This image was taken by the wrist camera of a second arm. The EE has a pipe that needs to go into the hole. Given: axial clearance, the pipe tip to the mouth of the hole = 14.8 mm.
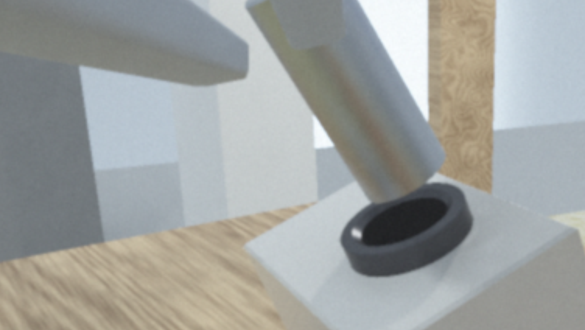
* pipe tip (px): [405, 174]
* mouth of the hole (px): [401, 216]
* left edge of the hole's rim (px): [358, 233]
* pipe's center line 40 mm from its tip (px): [332, 52]
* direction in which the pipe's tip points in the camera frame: [0.49, 0.75, 0.44]
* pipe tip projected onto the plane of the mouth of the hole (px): [422, 218]
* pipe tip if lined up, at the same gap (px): [383, 173]
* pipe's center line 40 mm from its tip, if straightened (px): [353, 42]
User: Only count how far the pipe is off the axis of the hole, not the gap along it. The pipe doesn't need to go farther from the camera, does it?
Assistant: Yes, it does.
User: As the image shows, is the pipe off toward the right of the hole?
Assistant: Yes
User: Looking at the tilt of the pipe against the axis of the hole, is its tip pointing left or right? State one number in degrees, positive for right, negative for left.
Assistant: 9
